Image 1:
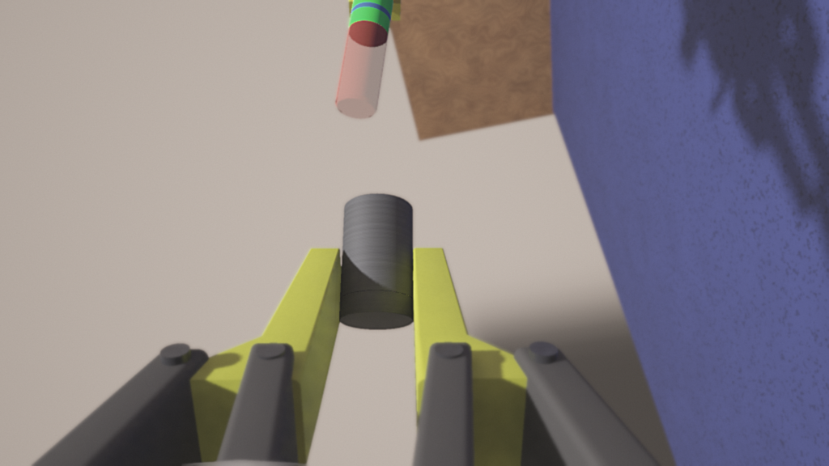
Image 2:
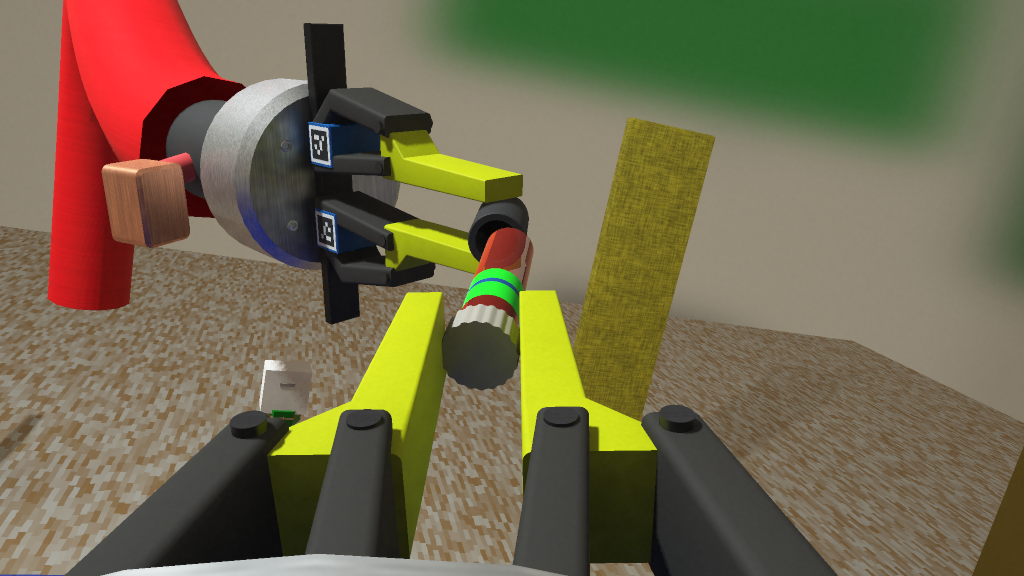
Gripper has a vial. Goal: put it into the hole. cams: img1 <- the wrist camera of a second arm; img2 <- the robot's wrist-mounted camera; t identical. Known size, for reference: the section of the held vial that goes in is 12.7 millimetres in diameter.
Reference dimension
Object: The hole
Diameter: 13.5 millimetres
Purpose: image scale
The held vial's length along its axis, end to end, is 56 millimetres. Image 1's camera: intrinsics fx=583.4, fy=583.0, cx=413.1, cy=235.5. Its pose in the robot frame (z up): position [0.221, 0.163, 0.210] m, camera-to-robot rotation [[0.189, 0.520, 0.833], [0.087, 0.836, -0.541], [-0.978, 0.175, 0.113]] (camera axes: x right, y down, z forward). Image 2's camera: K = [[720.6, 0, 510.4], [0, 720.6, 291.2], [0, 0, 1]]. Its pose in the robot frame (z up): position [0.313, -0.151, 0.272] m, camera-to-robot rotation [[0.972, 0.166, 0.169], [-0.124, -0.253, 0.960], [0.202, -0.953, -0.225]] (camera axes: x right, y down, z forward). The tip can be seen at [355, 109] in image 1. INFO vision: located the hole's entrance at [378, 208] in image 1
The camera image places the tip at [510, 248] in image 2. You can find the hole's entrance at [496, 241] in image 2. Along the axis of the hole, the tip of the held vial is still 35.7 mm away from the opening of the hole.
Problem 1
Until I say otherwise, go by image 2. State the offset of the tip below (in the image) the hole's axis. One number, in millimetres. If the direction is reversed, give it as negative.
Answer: -7.6

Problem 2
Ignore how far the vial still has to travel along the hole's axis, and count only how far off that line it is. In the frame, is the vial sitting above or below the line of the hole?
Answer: Above

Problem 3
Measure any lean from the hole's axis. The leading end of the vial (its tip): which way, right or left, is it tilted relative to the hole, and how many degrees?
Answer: Right, 3°

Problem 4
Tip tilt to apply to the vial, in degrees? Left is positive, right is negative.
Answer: +3°

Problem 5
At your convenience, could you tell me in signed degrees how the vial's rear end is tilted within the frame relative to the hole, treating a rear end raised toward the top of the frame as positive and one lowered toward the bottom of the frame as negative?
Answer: -7°
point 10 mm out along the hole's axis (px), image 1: [379, 174]
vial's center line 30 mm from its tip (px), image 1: [369, 27]
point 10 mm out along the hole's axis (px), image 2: [494, 249]
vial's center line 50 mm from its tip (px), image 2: [482, 342]
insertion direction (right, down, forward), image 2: [0.06, -0.33, 0.94]
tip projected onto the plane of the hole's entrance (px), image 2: [516, 217]
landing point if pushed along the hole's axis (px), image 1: [351, 217]

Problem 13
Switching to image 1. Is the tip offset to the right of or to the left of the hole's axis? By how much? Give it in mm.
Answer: left, 7.2 mm

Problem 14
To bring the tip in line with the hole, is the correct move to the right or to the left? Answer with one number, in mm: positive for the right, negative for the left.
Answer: 7.2

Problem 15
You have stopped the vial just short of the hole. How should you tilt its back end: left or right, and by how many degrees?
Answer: Left, 6°

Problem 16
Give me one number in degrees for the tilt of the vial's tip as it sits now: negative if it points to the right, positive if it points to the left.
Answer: +6°

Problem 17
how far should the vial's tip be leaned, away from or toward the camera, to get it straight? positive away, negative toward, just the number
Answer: -3°

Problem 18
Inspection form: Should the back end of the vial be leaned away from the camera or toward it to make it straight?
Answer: The back end should be leaned 3° away from the camera.
